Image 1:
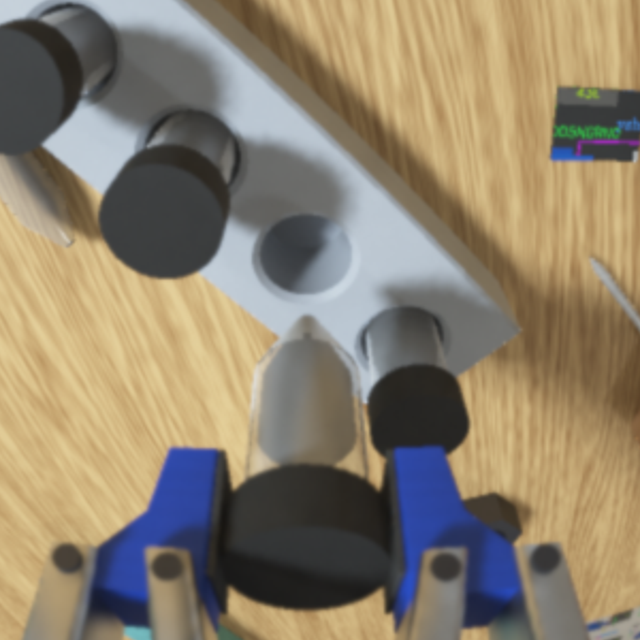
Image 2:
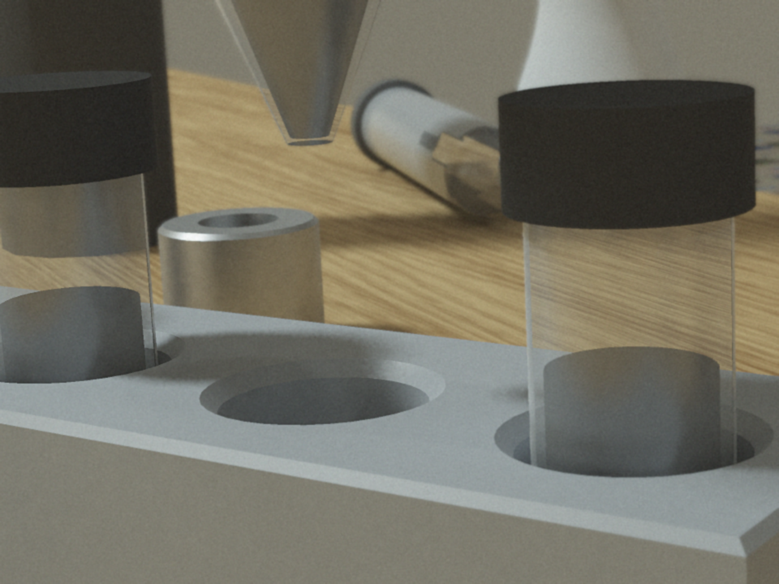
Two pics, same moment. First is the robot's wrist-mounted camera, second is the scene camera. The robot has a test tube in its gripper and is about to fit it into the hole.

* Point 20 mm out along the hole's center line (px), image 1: (306, 300)
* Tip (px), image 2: (310, 143)
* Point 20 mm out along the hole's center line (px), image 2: (312, 226)
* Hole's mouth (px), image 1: (306, 259)
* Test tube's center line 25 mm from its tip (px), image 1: (306, 397)
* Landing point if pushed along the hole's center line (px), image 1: (307, 259)
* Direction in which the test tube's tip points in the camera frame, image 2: [0.05, 0.98, 0.21]
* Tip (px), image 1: (307, 324)
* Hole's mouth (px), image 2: (322, 389)
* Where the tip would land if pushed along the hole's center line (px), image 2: (324, 389)

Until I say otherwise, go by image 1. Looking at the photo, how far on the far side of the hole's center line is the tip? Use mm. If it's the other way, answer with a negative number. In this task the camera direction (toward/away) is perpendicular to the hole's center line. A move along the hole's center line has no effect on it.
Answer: -0.1
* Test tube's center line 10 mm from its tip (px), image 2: (304, 57)
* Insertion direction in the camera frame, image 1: [0.01, -0.53, 0.85]

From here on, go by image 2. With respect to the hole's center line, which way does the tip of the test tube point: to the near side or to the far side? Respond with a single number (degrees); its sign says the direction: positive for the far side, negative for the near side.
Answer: 0
